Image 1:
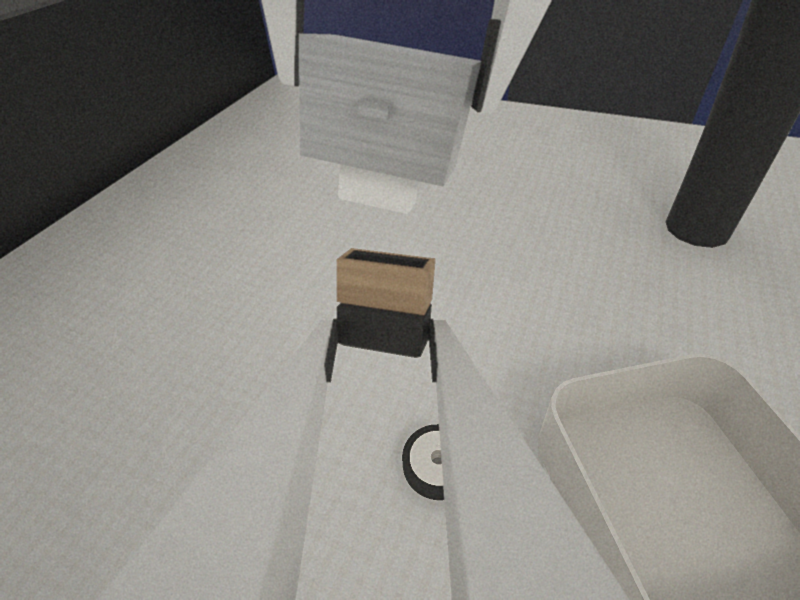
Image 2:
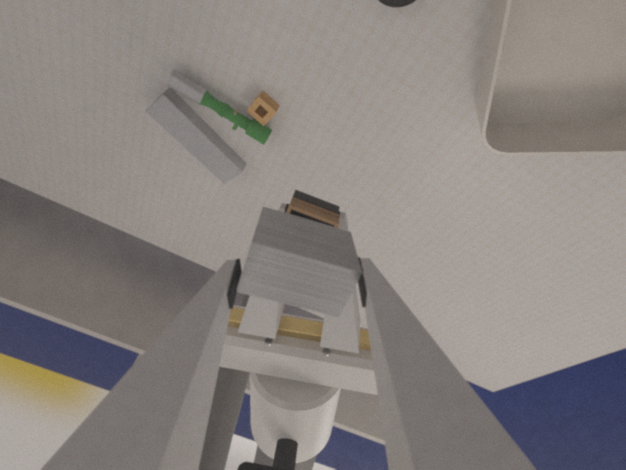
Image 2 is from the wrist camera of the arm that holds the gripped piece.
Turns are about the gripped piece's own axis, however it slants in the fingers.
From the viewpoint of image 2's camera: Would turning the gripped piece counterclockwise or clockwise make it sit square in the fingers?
Counterclockwise

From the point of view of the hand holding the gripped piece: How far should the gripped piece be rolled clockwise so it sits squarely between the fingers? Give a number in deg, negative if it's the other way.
-19.5

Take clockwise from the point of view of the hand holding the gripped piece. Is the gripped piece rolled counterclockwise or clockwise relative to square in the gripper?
Clockwise

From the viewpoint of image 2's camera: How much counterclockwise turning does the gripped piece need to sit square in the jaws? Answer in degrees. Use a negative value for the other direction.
19.5
